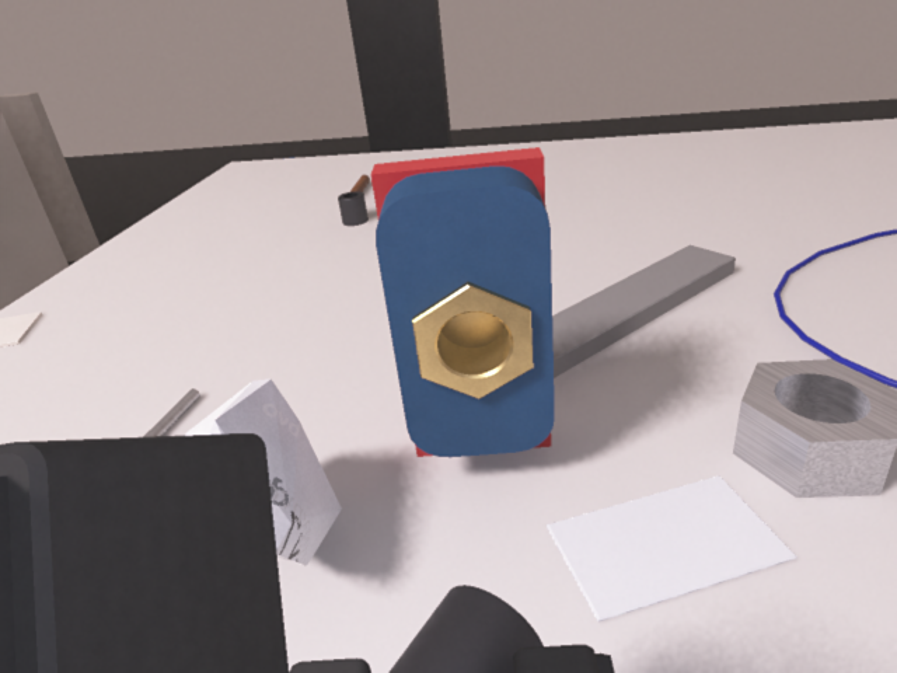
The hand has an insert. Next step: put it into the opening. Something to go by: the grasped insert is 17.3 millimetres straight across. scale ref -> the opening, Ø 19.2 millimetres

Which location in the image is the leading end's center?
(494, 629)
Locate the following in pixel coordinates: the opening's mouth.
(474, 345)
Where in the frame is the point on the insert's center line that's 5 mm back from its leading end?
(476, 657)
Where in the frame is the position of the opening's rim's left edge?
(437, 348)
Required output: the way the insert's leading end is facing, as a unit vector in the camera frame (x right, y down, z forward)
[0.56, -0.47, 0.68]
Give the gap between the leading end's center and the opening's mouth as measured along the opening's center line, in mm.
81.7 mm
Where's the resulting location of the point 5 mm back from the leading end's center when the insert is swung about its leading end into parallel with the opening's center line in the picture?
(496, 661)
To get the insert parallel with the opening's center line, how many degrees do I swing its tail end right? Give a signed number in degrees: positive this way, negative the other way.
34.1
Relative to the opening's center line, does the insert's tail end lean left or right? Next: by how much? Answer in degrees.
left, 34.1°
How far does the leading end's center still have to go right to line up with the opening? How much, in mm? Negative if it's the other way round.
-0.2
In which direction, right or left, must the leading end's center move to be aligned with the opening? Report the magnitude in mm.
left, 0.2 mm
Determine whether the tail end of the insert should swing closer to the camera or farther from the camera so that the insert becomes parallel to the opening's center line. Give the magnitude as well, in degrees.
closer, 1.5°
